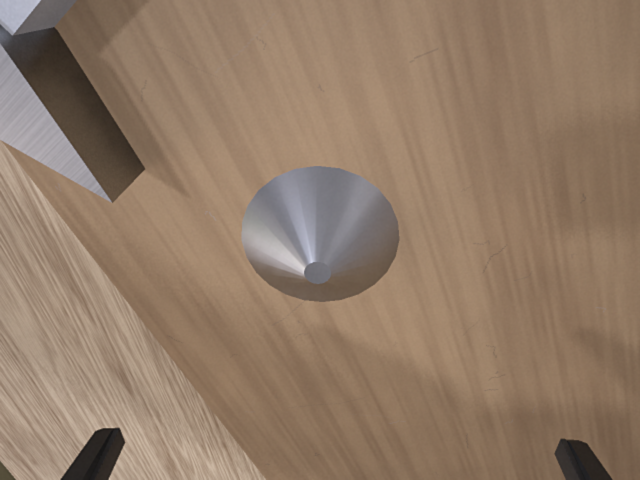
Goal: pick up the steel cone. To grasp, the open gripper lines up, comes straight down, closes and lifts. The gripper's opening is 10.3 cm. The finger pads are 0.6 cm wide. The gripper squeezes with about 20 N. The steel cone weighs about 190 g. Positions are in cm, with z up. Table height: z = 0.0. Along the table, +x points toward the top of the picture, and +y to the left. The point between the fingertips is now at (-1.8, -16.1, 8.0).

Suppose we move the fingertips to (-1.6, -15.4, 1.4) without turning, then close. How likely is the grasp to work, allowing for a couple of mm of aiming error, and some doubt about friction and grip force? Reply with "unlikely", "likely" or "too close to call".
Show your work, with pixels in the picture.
Open fingertips: (179, 269) and (463, 272)
Their height above the table: 1.4 cm
Way in: clear.
The fingers overlap it by 0.8 cm from their tips.
They meet a corner or a slope.
That's too steep for friction to hold.
Answer: unlikely

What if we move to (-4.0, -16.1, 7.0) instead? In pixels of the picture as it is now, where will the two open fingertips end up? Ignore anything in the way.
(154, 453) and (520, 463)

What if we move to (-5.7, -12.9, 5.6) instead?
(87, 441) and (396, 449)
